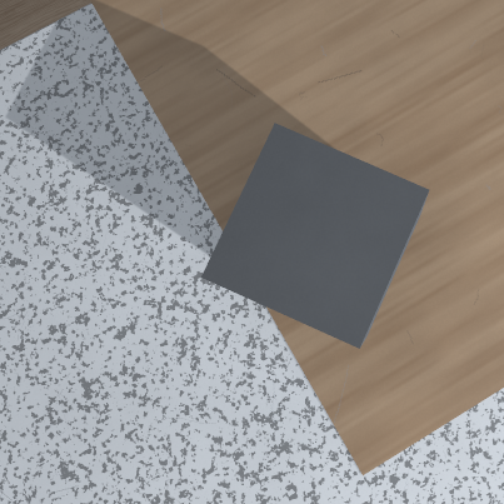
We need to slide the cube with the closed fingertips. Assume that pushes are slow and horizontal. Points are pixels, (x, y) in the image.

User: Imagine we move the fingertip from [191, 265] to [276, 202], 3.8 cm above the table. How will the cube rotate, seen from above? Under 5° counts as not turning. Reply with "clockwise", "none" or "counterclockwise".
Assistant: clockwise
